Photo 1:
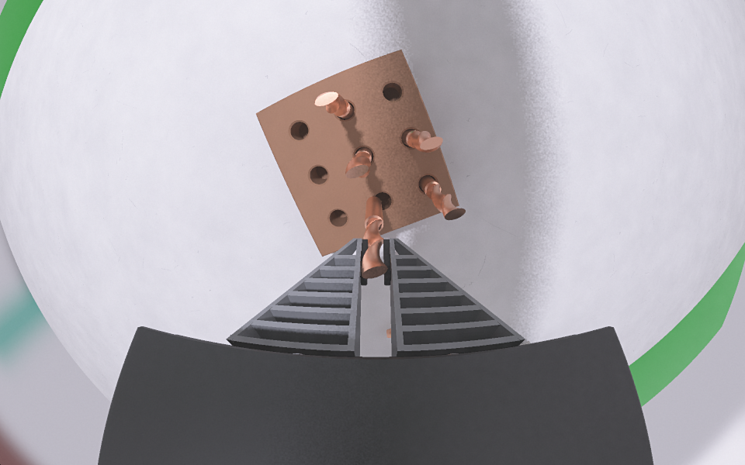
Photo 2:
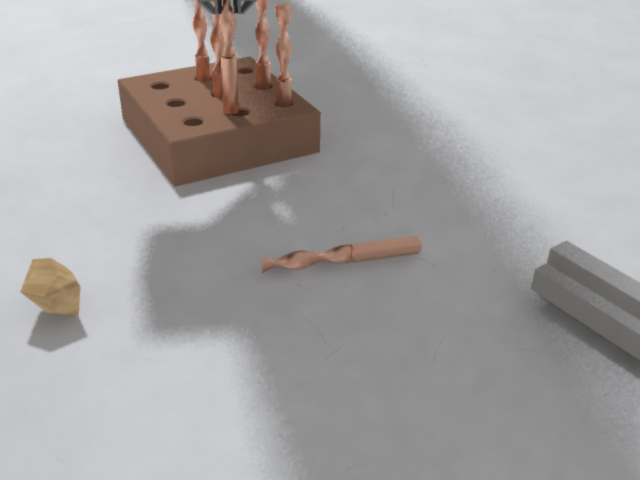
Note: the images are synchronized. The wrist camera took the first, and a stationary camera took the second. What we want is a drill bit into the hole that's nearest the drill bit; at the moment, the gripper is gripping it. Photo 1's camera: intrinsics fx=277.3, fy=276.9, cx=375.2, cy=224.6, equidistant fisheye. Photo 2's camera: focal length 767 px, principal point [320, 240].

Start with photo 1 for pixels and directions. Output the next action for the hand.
Shift the drill bit 5.2 mm to the right and 0.9 mm toward the top of the picture. Then push it straight in.
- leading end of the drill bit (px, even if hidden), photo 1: [373, 203]
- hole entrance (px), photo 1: [382, 201]
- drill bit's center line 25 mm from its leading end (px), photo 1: [374, 217]
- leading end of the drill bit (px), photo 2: [231, 112]
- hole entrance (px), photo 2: [239, 111]
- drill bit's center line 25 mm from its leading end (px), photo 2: [229, 72]
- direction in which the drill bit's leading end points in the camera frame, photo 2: [-0.03, 0.81, 0.58]
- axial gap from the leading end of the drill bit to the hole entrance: 0.3 mm
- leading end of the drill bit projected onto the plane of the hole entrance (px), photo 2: [231, 112]
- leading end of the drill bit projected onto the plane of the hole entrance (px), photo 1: [373, 203]
